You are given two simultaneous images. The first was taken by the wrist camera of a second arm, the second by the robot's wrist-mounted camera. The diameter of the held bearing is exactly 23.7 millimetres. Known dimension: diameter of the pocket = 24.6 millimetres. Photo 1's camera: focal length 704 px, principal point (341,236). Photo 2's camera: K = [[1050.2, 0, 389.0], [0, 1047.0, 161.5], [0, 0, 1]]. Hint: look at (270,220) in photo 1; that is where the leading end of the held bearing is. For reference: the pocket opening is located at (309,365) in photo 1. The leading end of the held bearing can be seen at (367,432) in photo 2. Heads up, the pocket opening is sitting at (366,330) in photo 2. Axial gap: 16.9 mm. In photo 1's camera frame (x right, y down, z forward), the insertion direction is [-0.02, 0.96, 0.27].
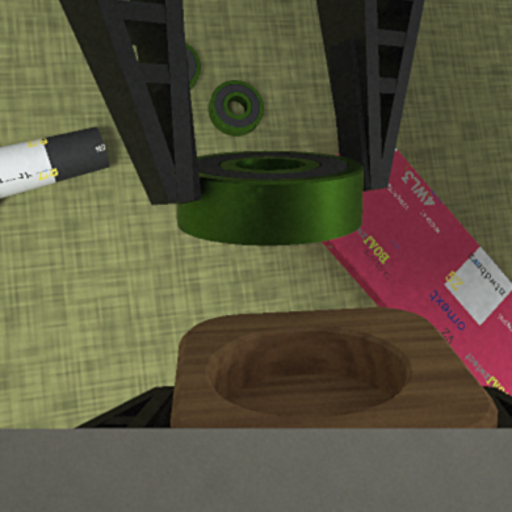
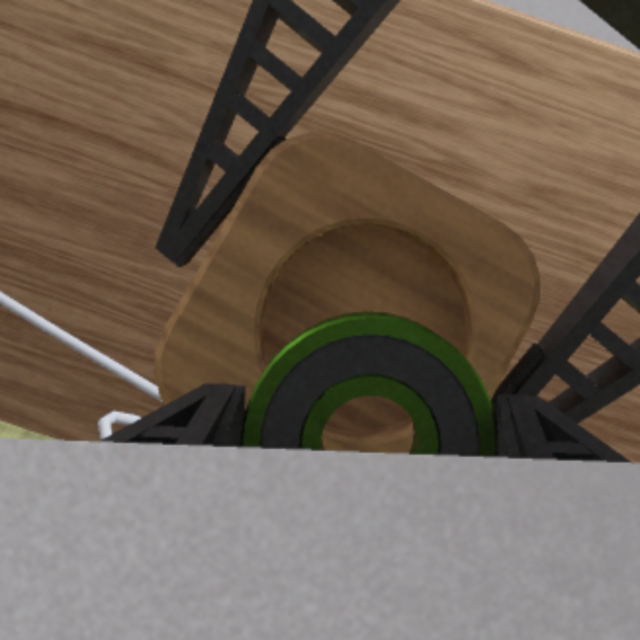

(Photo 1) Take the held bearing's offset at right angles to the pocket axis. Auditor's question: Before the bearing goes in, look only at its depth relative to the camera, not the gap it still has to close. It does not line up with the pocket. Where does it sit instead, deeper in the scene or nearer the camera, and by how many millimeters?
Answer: Deeper in the scene, 7 mm

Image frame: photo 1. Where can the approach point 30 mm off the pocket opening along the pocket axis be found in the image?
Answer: (310,125)

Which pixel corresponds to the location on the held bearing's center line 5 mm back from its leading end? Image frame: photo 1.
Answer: (270,182)

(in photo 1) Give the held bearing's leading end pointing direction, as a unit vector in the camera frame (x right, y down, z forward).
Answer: [-0.02, 0.96, 0.27]

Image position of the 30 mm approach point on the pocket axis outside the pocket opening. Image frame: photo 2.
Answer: (376,352)

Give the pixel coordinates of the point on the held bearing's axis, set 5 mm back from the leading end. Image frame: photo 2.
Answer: (369,441)

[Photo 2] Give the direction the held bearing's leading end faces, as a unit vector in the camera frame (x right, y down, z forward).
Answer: [-0.05, 0.09, 0.99]

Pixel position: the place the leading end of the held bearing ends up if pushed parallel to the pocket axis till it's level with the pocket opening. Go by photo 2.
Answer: (363,408)

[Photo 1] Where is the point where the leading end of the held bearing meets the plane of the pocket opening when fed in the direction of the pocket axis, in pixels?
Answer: (272,341)

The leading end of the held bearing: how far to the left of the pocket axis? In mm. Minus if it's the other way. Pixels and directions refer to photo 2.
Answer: 0
